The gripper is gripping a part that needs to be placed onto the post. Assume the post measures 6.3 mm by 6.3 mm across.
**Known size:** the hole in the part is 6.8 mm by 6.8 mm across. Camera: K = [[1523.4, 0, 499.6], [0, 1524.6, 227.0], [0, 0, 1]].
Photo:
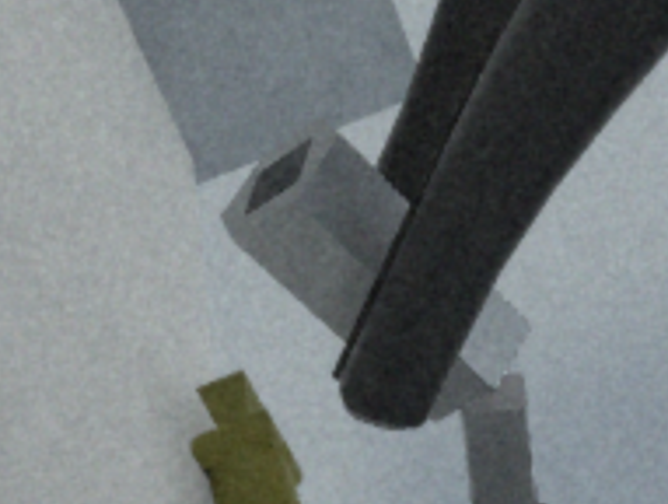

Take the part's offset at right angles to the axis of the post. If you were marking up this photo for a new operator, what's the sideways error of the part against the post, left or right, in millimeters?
Left, 1 mm
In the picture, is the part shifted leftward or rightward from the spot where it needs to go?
It's shifted leftward.
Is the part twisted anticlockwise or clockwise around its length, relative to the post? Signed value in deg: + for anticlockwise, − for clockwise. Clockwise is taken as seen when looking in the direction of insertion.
-12.9
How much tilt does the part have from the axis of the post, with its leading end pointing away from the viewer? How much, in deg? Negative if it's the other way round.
3.9
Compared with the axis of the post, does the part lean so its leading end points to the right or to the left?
right
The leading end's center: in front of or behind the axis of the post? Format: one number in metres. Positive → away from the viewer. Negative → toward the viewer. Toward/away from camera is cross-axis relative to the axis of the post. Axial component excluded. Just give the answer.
0.000
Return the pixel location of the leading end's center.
(472, 361)
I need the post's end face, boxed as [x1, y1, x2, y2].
[457, 371, 528, 415]
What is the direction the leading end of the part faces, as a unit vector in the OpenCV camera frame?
[0.63, 0.64, 0.43]
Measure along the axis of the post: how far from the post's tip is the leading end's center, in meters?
0.004 m
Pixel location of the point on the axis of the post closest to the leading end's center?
(488, 358)
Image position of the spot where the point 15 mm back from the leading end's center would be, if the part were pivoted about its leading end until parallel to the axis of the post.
(455, 217)
